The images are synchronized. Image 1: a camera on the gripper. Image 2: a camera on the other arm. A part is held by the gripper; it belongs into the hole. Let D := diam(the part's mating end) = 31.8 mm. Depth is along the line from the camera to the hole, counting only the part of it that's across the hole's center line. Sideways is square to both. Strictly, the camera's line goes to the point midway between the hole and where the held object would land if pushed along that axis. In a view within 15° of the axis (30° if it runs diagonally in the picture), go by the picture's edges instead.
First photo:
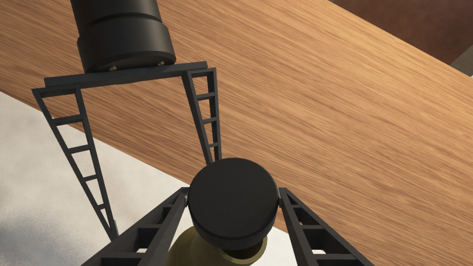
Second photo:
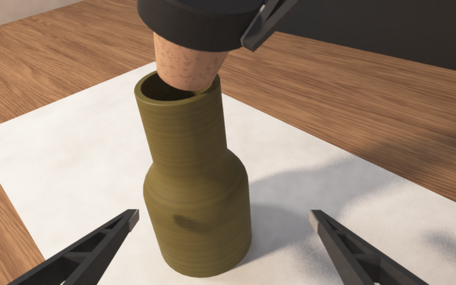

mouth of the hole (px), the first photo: (239, 231)
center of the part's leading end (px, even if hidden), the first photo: (234, 227)
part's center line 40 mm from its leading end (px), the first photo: (233, 194)
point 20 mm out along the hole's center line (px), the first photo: (252, 218)
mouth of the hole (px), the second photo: (176, 82)
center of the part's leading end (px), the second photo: (185, 71)
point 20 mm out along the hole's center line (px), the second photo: (168, 38)
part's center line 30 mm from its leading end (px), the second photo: (199, 6)
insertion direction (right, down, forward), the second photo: [0.08, 0.79, 0.60]
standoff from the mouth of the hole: 6.2 mm
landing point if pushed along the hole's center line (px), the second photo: (187, 84)
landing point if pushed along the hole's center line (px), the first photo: (230, 231)
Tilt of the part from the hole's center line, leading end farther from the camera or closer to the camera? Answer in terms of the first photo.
farther
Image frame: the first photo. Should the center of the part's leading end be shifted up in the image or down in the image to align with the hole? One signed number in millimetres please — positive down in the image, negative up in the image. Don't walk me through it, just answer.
3.9
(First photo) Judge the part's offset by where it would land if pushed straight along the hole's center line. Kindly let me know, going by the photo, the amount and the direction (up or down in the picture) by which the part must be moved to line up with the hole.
Down, 3.9 mm
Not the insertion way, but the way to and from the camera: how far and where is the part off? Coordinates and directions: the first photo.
4.1 mm too close to the camera
